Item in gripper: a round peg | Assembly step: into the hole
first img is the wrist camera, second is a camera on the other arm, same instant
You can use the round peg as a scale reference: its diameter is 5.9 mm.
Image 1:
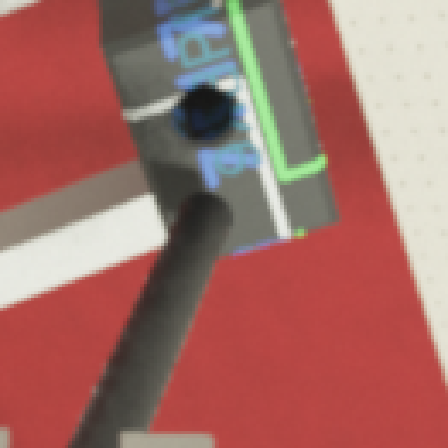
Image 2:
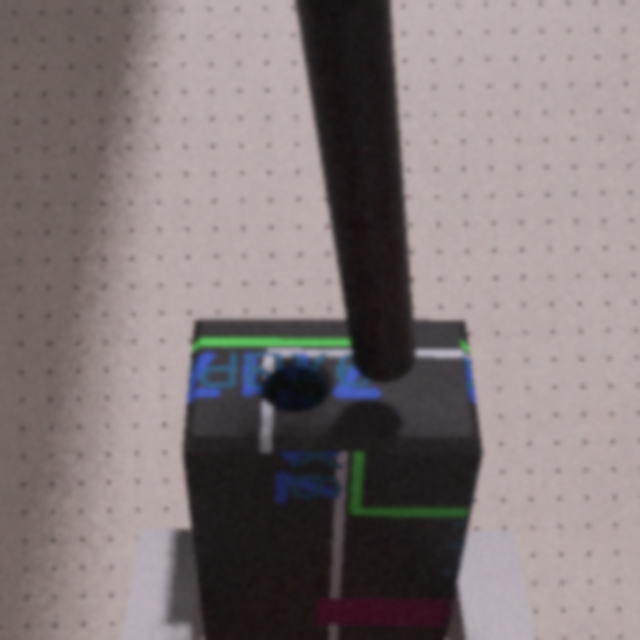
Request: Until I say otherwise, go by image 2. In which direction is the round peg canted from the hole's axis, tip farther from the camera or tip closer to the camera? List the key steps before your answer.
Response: If it were straight, the round peg would be seen about 48° from end-on
It's seen about 36° from end-on
Its rear end leans 48 - 36 = 12° closer to the camera, so its tip points farther from the camera
Answer: farther

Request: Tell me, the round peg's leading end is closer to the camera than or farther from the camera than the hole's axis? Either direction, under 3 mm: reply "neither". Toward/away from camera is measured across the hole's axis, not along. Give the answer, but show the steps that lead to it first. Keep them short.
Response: Image 2: tip at (384, 356), hole at (294, 384)
Image 1: tip at (205, 217), hole at (203, 116)
Let g be the gap along the axis, d the offset away from image 2's camera, and s the offset to the right in image 2
s ≈ 8.4 mm
In image 2 it looks 2.6 mm out along the axis: 0.73 g + 0.68 d - 0.04 s = 2.6
In image 1 it looks -1.4 mm across the axis (right is positive): 0.99 d + 0.1 s = -1.4
Solving: g = 6.1 mm, d = -2.3 mm
Answer: neither

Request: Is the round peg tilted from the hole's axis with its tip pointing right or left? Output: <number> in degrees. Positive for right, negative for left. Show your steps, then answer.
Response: Tip at (384, 356)
30 mm back along its center line: (353, 94)
If it were straight, that would be at (412, 32)
The difference has a component of 56.9 px left
At about 14.51 px/mm, that's 56.9 / 14.51 = 3.9 mm
Its rear end leans asin(3.9 / 30) = 7° that way, so its tip points right
Answer: 7
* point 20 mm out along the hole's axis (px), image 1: (216, 207)
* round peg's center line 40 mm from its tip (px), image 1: (122, 407)
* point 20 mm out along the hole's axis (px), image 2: (294, 207)
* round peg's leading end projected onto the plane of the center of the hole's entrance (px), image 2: (380, 403)
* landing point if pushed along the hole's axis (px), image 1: (201, 190)

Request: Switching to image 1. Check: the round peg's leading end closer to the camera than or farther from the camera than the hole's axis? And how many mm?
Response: farther, 8.6 mm

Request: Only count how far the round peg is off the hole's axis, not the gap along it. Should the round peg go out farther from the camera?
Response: No
